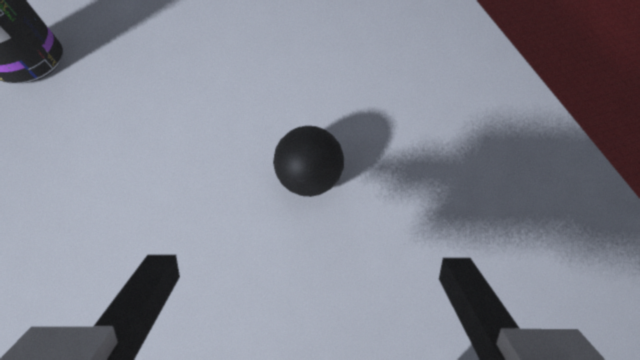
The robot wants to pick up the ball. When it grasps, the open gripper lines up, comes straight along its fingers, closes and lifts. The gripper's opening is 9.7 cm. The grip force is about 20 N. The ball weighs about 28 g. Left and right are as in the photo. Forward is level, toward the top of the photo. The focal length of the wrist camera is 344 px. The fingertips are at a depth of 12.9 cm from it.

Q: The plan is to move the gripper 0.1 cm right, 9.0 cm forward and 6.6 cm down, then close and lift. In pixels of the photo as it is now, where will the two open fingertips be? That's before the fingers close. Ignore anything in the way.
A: [240, 150] and [386, 153]

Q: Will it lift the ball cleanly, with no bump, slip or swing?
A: Yes.
